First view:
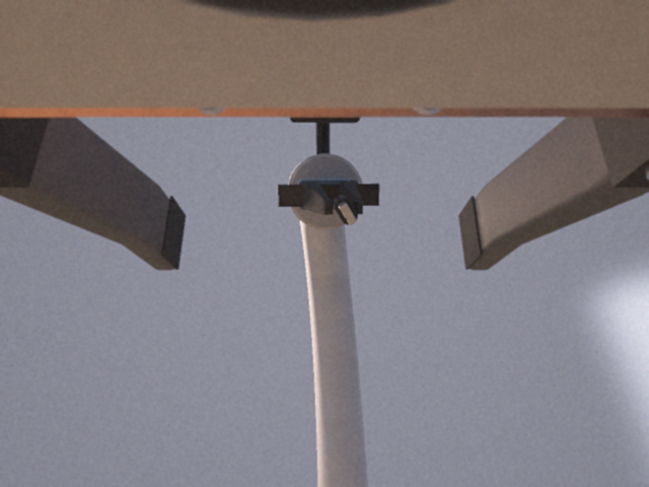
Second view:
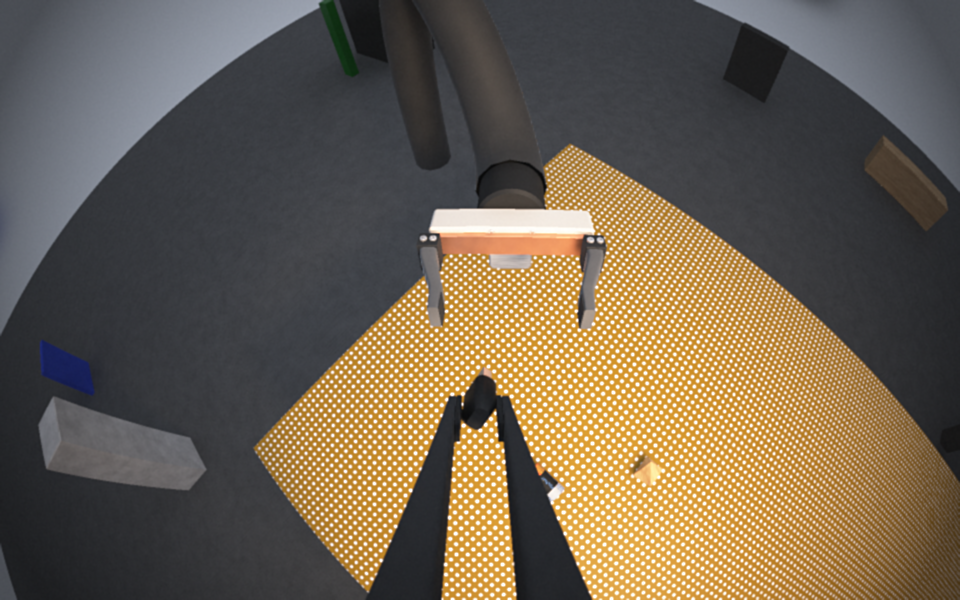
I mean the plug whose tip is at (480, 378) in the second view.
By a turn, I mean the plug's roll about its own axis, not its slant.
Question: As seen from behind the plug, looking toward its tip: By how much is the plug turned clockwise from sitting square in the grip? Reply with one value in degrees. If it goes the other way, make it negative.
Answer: +31
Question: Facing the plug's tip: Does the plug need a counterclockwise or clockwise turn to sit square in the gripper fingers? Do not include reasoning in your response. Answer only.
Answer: Clockwise
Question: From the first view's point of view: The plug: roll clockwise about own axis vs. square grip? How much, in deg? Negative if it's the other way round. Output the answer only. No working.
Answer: -31
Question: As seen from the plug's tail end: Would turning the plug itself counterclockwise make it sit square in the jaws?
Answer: Yes
